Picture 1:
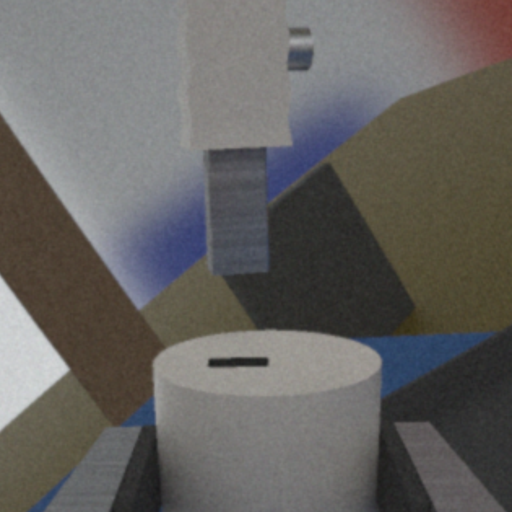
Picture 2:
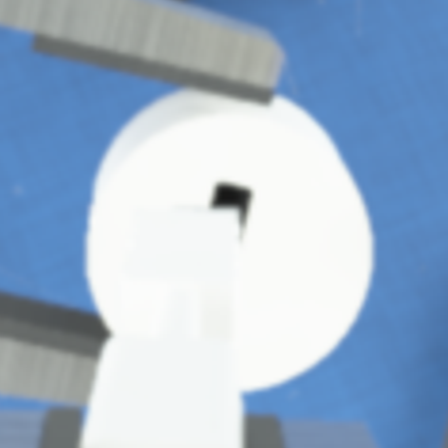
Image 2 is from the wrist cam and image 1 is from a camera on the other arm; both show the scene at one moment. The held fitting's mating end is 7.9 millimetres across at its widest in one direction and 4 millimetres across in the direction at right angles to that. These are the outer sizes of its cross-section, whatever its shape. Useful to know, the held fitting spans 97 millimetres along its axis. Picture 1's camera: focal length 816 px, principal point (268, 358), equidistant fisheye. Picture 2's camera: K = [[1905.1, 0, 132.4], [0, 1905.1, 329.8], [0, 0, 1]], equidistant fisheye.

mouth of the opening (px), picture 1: (238, 362)
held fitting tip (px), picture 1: (238, 270)
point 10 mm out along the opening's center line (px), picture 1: (237, 295)
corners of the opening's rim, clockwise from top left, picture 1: (208, 357), (268, 356), (269, 366), (206, 367)
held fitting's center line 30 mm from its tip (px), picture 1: (231, 48)
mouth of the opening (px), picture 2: (226, 218)
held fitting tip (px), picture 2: (187, 239)
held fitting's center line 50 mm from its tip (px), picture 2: (176, 356)
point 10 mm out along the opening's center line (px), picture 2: (229, 237)
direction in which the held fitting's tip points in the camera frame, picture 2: [0.05, -0.25, 0.97]
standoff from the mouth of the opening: 14.4 mm
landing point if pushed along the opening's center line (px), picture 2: (185, 212)
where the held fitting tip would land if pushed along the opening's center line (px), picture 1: (240, 372)
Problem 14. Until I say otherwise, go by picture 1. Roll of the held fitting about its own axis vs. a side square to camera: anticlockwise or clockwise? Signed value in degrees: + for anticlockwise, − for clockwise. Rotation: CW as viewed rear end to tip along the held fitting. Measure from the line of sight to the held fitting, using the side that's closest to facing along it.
10
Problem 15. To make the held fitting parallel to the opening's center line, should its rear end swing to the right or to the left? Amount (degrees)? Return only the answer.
right, 1 degree
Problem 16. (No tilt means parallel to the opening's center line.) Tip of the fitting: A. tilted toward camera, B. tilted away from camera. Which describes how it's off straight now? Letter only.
B
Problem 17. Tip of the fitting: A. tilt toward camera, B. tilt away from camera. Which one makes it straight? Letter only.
A
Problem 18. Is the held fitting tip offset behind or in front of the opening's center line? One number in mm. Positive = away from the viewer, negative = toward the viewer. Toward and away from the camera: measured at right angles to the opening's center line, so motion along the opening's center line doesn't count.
-5.0
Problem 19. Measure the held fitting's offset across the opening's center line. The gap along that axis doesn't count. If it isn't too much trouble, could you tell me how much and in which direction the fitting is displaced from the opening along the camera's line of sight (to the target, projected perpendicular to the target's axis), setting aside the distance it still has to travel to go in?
5.0 mm toward the camera
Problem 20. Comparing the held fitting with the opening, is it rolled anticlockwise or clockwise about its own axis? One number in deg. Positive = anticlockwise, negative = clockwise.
12
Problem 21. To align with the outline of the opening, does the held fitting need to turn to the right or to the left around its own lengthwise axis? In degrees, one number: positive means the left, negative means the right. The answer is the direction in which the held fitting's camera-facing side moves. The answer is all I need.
12
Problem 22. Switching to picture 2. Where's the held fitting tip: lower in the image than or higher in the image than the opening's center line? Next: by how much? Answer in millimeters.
higher, 0.8 mm
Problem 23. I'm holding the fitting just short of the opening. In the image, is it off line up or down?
up
